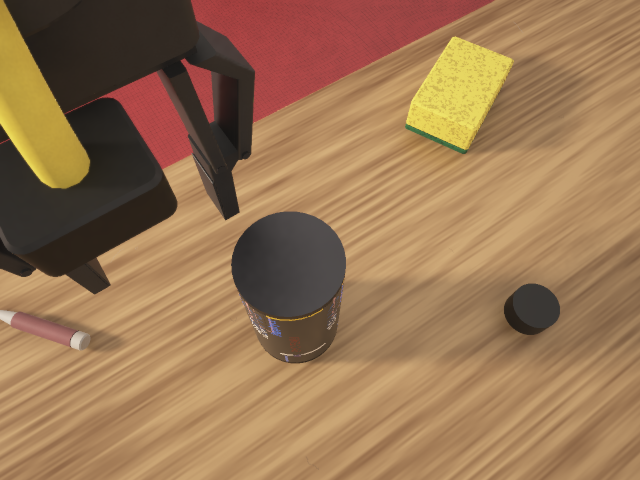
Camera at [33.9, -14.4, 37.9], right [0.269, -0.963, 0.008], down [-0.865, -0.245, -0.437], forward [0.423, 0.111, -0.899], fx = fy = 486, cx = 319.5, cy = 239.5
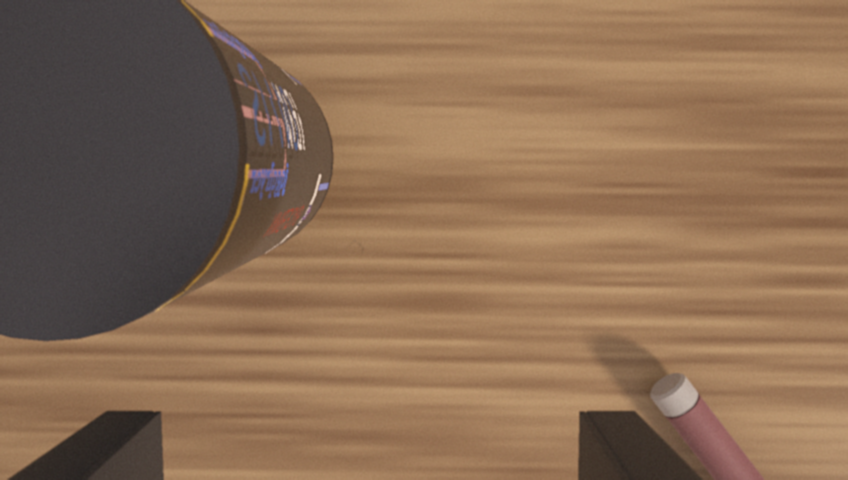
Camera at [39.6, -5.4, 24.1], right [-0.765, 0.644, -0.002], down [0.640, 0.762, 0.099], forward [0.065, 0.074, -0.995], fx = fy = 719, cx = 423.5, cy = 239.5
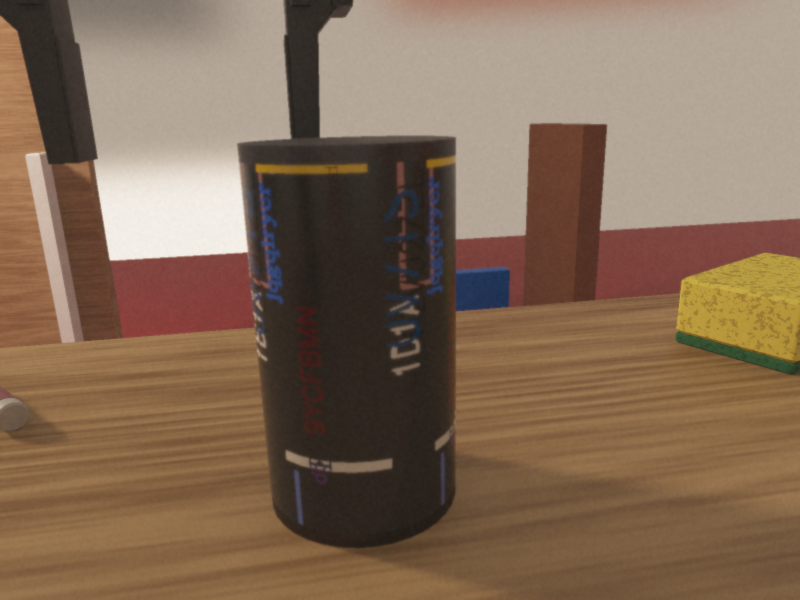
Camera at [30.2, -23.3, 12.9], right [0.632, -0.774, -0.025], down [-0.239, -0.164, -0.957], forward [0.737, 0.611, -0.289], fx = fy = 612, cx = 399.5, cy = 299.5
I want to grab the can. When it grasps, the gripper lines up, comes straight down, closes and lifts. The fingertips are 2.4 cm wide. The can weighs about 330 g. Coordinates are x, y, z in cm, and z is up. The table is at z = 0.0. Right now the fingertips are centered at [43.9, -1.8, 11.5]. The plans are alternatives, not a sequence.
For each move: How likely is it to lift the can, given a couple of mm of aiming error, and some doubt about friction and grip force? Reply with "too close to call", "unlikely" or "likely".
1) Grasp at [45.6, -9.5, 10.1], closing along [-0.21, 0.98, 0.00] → likely
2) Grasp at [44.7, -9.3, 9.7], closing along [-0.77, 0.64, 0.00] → likely
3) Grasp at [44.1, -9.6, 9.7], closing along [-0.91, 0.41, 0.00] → likely
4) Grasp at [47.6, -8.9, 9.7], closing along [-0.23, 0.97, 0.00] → unlikely
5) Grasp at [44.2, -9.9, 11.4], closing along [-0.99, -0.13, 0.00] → likely
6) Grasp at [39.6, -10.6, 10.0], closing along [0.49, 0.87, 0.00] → unlikely
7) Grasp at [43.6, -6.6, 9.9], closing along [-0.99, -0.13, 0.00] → too close to call
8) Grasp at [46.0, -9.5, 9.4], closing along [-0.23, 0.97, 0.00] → likely
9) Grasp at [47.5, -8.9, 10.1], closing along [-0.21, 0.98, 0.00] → unlikely
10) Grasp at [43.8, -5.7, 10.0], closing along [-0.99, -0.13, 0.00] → unlikely
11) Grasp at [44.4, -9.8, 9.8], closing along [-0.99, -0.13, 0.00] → likely
